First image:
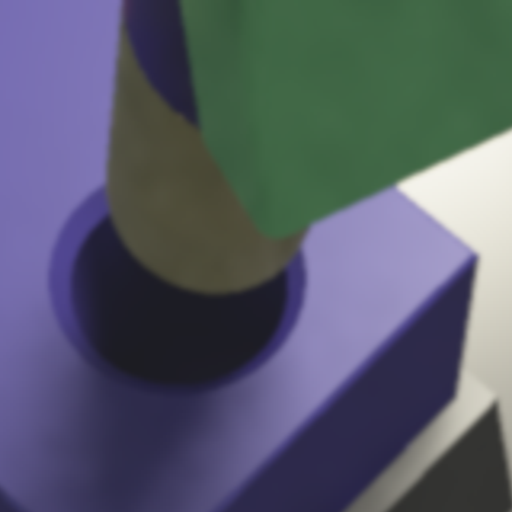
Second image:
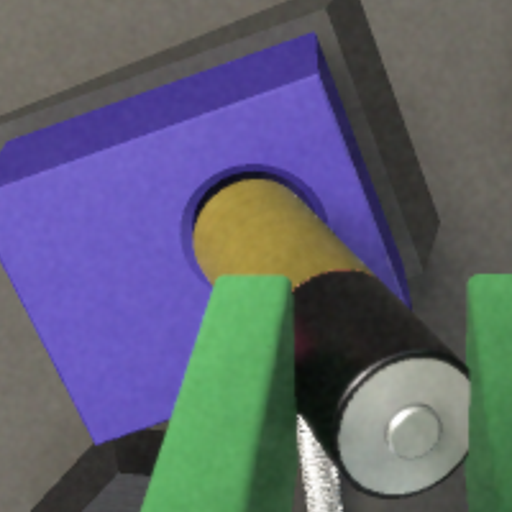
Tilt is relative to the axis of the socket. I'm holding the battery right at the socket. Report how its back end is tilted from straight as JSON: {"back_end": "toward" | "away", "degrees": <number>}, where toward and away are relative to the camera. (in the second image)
{"back_end": "toward", "degrees": 2.4}
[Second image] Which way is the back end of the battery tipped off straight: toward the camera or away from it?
The back end is tipped toward the camera.
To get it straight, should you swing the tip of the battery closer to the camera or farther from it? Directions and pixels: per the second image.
closer
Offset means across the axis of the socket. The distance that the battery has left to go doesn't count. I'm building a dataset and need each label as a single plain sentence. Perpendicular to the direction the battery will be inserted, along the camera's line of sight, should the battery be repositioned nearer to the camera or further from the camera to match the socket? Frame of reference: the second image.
It should be repositioned further from the camera.
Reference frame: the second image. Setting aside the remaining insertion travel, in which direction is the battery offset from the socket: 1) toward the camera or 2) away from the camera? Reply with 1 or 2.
1
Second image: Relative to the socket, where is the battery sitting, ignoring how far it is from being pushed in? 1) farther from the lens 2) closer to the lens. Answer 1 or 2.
2
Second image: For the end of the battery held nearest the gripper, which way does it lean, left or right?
right
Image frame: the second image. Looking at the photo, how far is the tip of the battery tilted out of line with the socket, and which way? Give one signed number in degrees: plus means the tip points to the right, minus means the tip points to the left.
-17.0°
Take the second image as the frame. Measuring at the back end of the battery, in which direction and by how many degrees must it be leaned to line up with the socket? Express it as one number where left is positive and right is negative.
+17.0°
